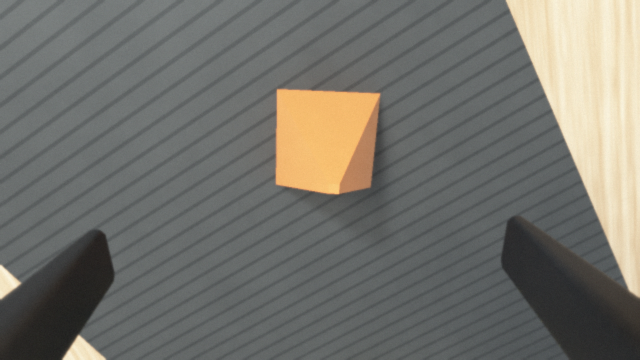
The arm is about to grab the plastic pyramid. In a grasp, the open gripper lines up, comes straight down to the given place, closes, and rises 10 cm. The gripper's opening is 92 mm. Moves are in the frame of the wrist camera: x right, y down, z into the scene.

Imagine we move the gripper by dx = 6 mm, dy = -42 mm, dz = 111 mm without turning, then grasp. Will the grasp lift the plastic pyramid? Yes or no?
No
